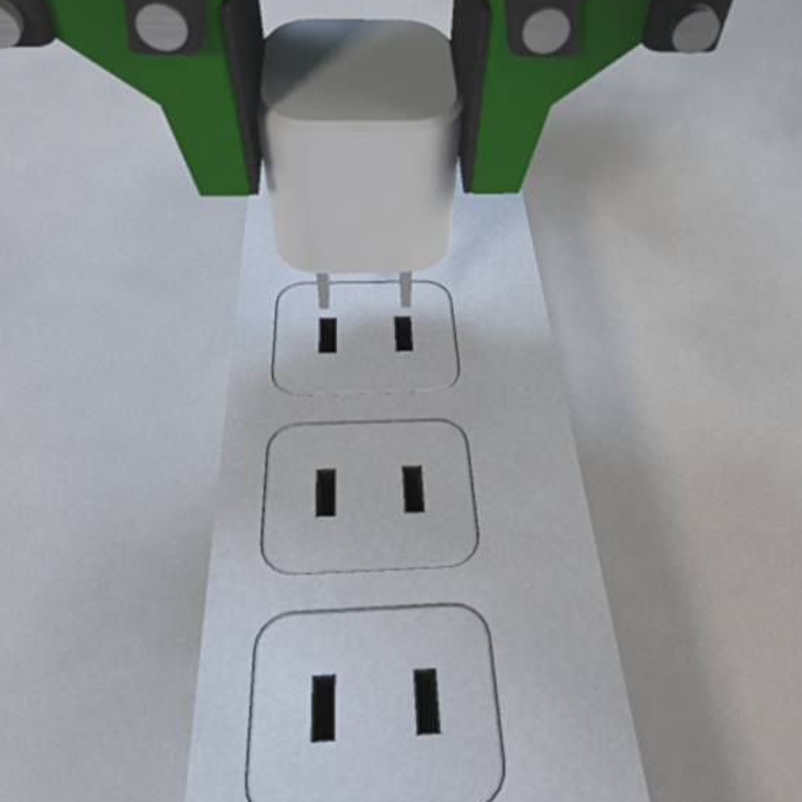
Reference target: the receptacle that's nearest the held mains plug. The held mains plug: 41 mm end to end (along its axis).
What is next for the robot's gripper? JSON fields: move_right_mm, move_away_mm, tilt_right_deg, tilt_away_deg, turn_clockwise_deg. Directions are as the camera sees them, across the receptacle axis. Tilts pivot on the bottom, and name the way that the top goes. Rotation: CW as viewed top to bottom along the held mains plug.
{"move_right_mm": 0.0, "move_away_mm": 0.0, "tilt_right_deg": 0, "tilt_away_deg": 0, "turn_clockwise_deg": 0}
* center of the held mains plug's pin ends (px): (365, 294)
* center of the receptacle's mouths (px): (365, 334)
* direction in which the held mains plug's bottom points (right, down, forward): [-0.06, 0.62, 0.78]
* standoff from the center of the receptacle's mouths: 9.9 mm
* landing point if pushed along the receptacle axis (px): (365, 334)
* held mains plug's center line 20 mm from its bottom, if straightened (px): (363, 198)
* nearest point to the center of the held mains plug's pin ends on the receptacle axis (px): (365, 294)
